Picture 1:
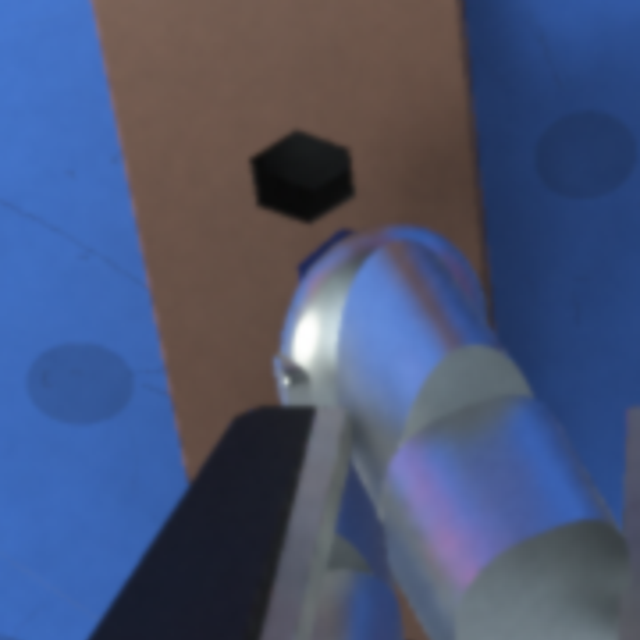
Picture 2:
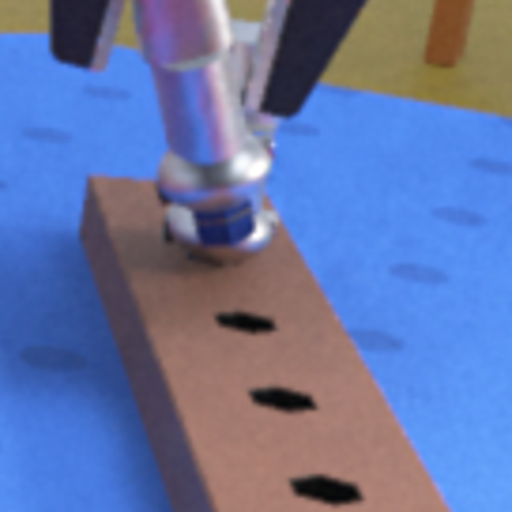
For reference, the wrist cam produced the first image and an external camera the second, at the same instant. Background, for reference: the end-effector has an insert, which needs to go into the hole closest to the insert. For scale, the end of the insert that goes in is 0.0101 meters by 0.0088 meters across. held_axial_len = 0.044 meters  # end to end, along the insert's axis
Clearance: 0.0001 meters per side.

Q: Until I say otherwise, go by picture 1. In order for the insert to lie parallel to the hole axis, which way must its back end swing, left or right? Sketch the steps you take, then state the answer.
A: Tip at (347, 272)
30 mm back along its center line: (469, 484)
If it were straight, that would be at (323, 524)
The difference has a component of 141.3 px right
At about 13.82 px/mm, that's 141.3 / 13.82 = 10.2 mm
Its back end leans asin(10.2 / 30) = 20° that way, so its tip points left
Final answer: Left

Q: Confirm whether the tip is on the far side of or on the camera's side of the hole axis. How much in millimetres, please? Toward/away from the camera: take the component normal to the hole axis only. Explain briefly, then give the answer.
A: Picture 1: tip at (347, 272), hole at (303, 177)
Picture 2: tip at (227, 236), hole at (245, 322)
Let g be the gap along the axis, d the offset away from picture 1's camera, and s the offset to the right in picture 1
s ≈ 5.0 mm
In picture 1 it looks 7.9 mm out along the axis: 0.54 g + 0.84 d - 0.02 s = 7.9
In picture 2 it looks 12.8 mm out along the axis: 0.95 g + 0.32 d = 12.8
Solving: g = 13.1 mm, d = 1.1 mm
Final answer: Far side, 1.1 mm

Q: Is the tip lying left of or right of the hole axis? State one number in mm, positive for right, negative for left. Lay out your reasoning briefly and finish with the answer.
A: Tip at (347, 272), hole at (303, 177)
Gap along the axis ≈ 13.1 mm
Pushed straight in, it lands at (354, 191)
Its miss has a component of 53.1 px right
Scale that way ≈ 10.54 px/mm
Offset = 53.1 / 10.54 = 5.0 mm
Final answer: 5.0

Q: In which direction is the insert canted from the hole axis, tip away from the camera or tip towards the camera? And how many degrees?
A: Away, 5°
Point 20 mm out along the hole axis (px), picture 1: (283, 307)
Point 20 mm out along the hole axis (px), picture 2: (267, 200)
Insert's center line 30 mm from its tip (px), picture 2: (188, 53)
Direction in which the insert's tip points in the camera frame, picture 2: [0.27, 0.88, 0.38]
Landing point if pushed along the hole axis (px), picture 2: (213, 315)
